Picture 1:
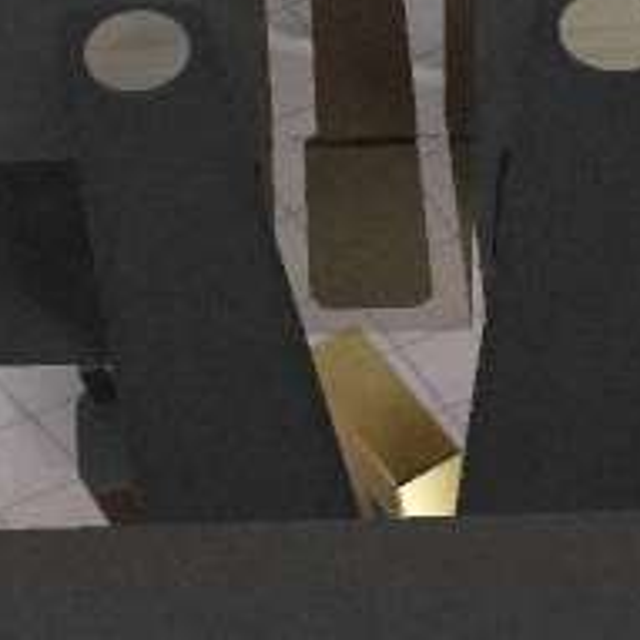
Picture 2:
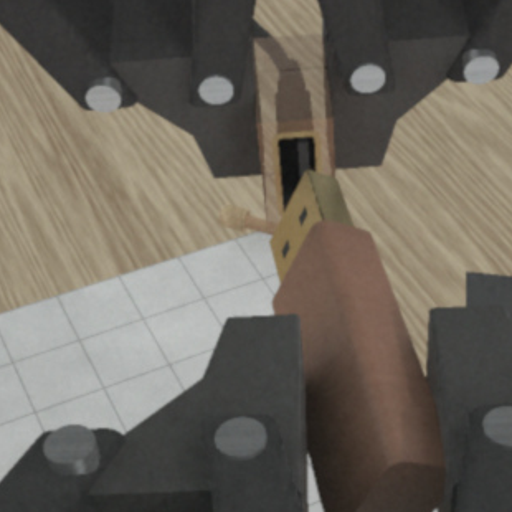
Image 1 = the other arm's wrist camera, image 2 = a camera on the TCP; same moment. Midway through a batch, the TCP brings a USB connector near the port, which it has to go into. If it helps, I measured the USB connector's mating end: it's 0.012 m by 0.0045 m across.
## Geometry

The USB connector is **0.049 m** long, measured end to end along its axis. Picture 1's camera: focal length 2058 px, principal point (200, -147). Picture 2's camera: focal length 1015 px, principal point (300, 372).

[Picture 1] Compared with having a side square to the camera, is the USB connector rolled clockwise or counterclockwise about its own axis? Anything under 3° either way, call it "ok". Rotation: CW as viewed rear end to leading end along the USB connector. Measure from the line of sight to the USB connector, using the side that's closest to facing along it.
clockwise
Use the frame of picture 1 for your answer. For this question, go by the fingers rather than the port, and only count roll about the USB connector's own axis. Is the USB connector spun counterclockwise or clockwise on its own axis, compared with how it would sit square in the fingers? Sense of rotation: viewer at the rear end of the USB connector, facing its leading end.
clockwise
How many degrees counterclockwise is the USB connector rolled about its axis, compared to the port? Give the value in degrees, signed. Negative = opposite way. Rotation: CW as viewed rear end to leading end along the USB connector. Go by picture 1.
-28
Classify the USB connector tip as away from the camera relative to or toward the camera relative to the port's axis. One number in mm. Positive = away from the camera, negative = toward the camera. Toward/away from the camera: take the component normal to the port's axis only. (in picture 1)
-2.9
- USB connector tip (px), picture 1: (374, 399)
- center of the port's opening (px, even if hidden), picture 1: (365, 214)
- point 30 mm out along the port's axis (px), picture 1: (374, 557)
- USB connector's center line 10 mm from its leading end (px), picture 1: (398, 510)
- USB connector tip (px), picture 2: (302, 210)
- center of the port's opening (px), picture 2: (298, 176)
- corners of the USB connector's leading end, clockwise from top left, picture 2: (306, 167), (337, 177), (298, 250), (268, 242)
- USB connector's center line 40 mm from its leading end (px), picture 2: (374, 442)
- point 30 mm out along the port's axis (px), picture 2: (310, 322)
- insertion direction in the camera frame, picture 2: [-0.05, -0.71, 0.70]
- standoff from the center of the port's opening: 11.9 mm
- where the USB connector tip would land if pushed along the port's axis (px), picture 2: (298, 158)
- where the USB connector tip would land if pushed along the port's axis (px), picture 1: (370, 251)
